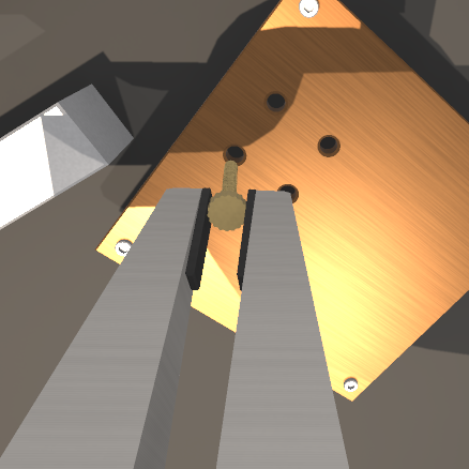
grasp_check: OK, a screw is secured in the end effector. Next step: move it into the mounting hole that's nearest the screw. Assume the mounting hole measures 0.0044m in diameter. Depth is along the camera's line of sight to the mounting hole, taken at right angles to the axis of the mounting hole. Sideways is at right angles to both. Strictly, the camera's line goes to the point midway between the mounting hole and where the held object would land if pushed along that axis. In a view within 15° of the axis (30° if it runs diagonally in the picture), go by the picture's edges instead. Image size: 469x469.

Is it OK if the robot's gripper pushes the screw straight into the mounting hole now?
No. Swing the screw's tail end 4° left, pivoting on its tip. Then guide it straight in.

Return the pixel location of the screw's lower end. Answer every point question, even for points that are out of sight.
(231, 166)

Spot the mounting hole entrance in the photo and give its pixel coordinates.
(234, 155)

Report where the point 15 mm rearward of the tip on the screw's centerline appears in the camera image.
(229, 189)

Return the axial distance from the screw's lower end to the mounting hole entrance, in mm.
9.6

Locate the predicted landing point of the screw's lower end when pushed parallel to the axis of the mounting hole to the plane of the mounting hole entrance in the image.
(234, 153)

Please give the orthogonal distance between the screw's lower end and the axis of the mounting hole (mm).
0.4
